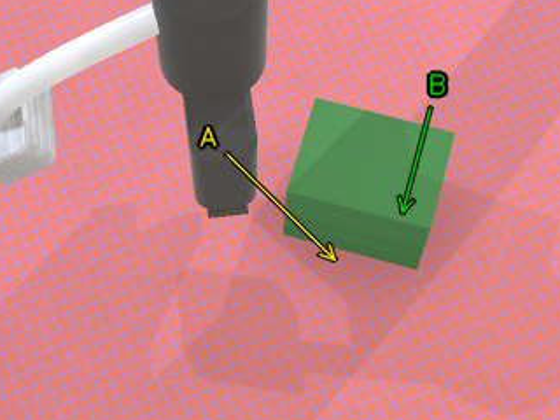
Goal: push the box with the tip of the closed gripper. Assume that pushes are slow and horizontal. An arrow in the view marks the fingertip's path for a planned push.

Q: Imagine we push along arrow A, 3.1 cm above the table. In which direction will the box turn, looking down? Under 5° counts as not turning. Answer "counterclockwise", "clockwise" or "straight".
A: counterclockwise
